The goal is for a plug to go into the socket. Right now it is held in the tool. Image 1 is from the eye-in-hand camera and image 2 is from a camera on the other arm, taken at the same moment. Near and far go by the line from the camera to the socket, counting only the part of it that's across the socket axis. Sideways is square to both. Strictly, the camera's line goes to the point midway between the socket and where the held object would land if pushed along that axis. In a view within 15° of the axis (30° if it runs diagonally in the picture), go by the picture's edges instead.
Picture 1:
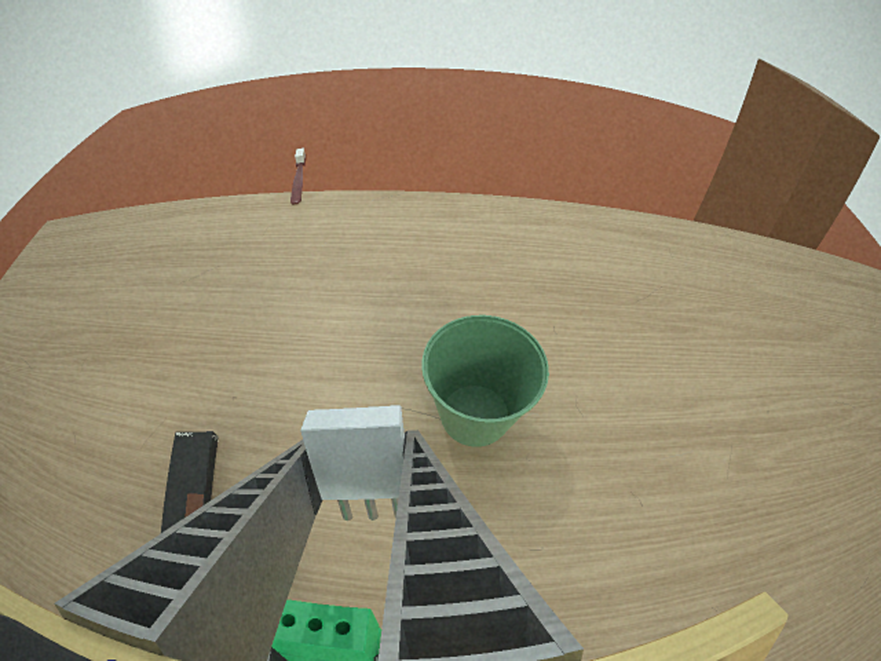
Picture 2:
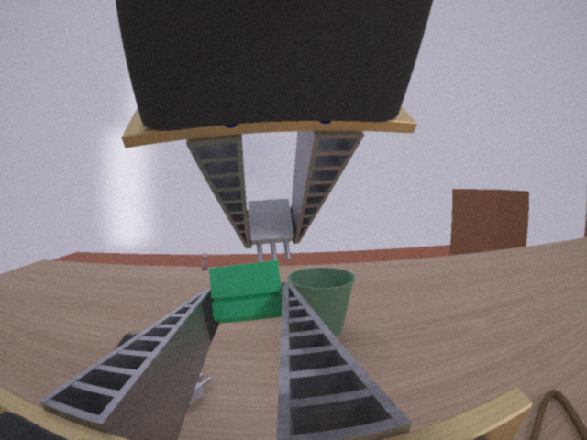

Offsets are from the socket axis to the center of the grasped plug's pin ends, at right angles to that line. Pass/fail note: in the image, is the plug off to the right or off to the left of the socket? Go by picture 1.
Off to the right
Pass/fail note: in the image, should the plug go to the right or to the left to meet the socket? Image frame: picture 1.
To the left
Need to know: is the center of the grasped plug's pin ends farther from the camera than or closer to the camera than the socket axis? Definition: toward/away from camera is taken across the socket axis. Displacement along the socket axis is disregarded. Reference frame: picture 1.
Farther
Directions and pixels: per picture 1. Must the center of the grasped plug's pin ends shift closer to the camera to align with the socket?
Yes
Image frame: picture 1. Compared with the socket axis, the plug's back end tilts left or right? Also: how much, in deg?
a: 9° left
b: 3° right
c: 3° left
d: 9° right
b
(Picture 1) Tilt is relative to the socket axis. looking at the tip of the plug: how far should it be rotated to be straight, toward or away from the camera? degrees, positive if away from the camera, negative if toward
+3°
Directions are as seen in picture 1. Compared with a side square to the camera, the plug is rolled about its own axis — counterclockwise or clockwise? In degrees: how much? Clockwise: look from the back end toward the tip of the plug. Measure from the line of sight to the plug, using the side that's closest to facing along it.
Clockwise, 14°
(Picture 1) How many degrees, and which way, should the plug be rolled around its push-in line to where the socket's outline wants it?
5° clockwise.
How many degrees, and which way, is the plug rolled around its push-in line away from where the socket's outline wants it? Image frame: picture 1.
5° counterclockwise.
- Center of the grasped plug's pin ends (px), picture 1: (373, 516)
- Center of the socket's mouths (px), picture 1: (314, 623)
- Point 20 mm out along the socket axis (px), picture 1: (289, 592)
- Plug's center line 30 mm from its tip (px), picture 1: (356, 441)
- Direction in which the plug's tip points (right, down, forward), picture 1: [0.05, 0.92, 0.39]
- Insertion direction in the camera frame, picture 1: [0.07, 0.89, 0.45]
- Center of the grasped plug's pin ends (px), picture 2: (274, 261)
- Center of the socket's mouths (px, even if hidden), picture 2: (244, 266)
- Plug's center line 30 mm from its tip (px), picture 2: (269, 213)
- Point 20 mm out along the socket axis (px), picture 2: (240, 224)
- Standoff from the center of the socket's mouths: 7 mm
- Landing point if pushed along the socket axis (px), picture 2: (276, 273)
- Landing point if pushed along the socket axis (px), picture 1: (377, 529)
